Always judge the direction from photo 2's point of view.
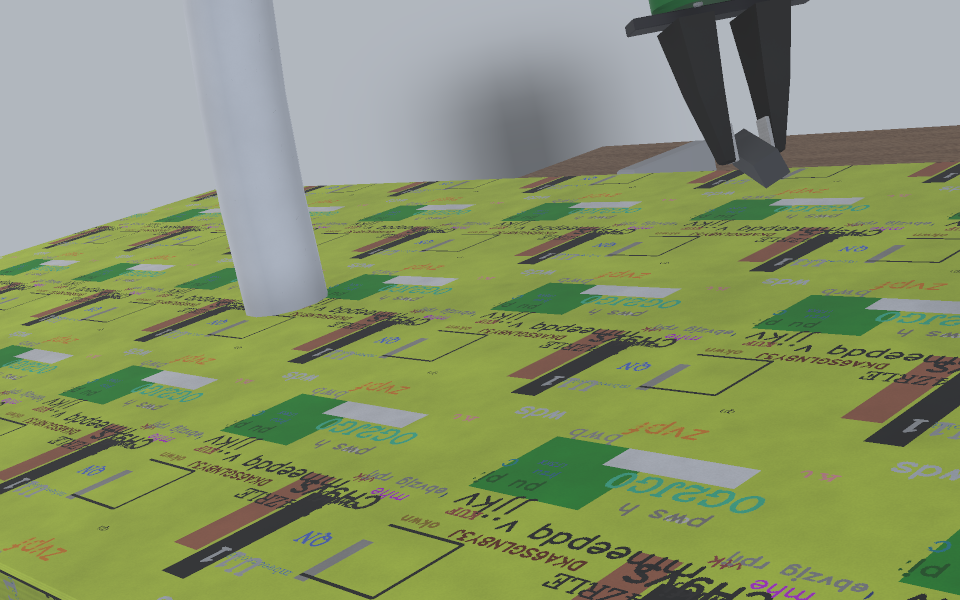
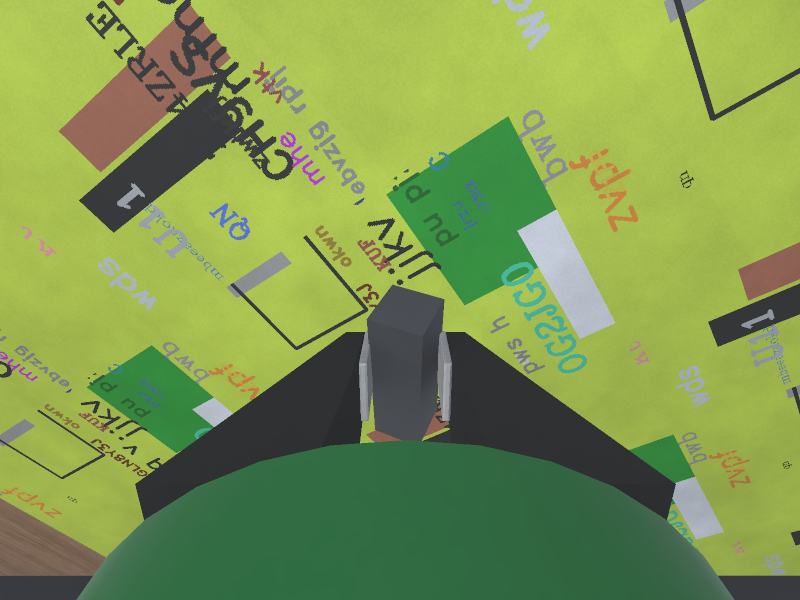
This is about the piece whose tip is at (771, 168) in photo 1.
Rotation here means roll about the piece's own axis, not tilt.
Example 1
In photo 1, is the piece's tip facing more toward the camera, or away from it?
toward
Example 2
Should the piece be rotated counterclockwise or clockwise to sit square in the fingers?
counterclockwise
